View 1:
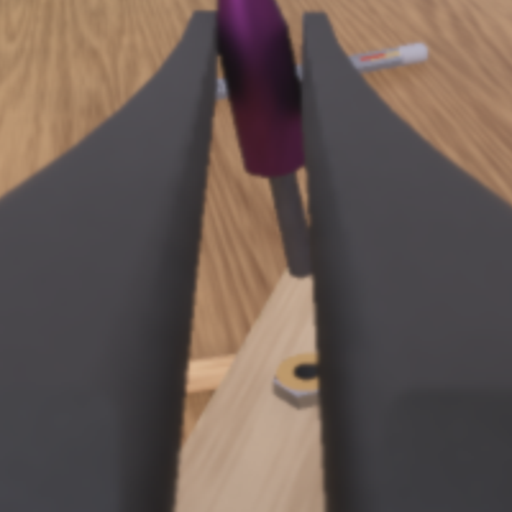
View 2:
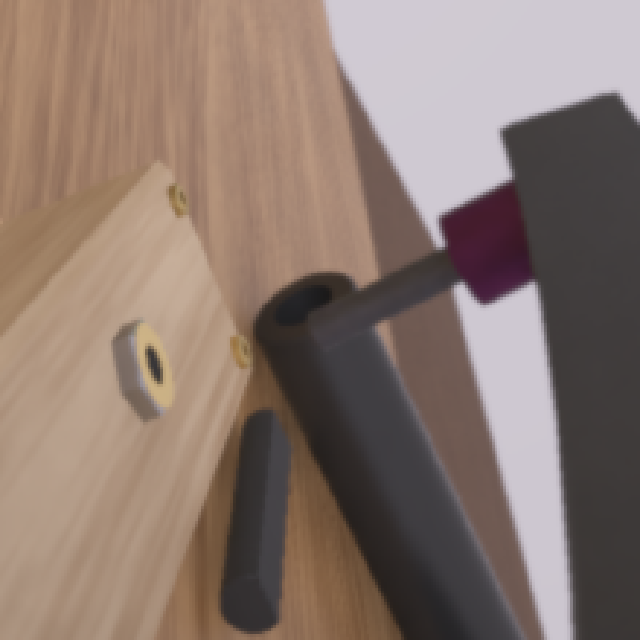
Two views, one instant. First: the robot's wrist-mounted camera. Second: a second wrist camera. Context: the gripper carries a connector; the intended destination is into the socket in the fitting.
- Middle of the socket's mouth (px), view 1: (307, 371)
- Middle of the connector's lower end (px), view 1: (303, 272)
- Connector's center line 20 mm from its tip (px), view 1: (276, 146)
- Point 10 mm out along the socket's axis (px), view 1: (303, 312)
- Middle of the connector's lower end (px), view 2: (313, 333)
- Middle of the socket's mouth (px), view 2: (154, 364)
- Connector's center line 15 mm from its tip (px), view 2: (437, 272)
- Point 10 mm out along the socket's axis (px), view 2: (236, 333)
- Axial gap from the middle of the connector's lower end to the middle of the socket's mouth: 19 mm
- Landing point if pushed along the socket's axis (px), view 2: (151, 394)
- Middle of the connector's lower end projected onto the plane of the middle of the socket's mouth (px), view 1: (310, 390)

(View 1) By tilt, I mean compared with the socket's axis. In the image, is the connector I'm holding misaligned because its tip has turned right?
Yes

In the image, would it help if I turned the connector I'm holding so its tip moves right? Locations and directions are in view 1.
No

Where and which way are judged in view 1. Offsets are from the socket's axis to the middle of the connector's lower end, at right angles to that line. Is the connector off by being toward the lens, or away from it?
Toward the lens, 4 mm.

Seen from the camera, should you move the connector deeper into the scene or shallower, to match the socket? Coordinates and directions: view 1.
Deeper

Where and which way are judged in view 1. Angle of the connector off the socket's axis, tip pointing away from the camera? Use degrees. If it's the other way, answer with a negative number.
2

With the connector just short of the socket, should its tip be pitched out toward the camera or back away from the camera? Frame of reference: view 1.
Out toward the camera

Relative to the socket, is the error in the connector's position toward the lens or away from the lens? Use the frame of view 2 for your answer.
Toward the lens

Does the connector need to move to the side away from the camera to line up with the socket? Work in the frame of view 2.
Yes
